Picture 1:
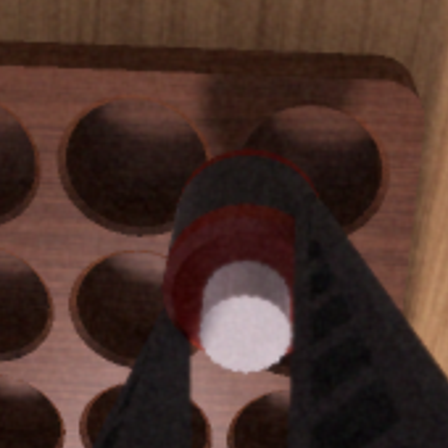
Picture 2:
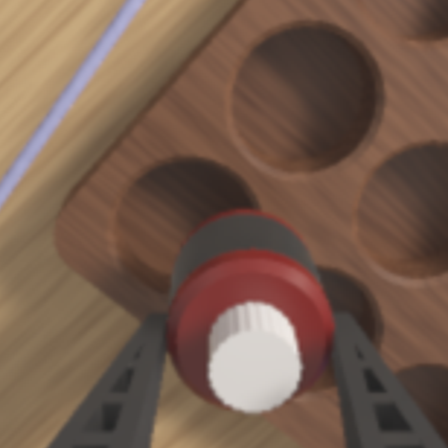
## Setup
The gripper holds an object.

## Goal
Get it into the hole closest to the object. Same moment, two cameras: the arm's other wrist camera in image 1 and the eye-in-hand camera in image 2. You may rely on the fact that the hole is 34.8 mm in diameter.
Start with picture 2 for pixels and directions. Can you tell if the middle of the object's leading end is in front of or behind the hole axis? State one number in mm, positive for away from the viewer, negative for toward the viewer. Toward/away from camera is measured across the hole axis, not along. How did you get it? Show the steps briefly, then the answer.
Picture 2: leading end at [243, 274], hole at [186, 232]
Picture 1: leading end at [249, 211], hole at [310, 175]
Let g be the gap along the axis, d the offset away from picture 2's camera, and s the offset to the right in picture 2
s ≈ 11.5 mm
In picture 2 it looks 10.9 mm out along the axis: 0.31 g + 0.95 d - 0.09 s = 10.9
In picture 1 it looks 7.7 mm out along the axis: 0.45 g - 0.61 d + 0.65 s = 7.7
Solving: g = 12.2 mm, d = 8.6 mm
Final answer: +8.6
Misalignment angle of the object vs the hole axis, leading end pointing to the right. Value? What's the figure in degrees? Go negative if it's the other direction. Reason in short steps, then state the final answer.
Leading end at [243, 274]
30 mm back along its center line: [249, 328]
If it were straight, that would be at [257, 327]
The difference has a component of 7.3 px to the left
At about 5.04 px/mm, that's 7.3 / 5.04 = 1.4 mm
Its tail end leans asin(1.4 / 30) = 3° that way, so its leading end points to the right
Final answer: +3
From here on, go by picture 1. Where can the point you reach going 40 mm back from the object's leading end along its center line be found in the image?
[246, 308]
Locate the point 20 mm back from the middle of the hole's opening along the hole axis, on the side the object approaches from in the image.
[311, 216]
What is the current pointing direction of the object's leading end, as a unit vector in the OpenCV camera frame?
[0.02, -0.40, 0.92]
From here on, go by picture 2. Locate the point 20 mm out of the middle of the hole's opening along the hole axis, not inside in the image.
[188, 260]
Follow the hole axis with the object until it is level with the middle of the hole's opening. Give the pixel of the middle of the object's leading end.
[238, 257]
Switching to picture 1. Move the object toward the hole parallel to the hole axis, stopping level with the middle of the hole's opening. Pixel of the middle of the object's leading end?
[251, 186]
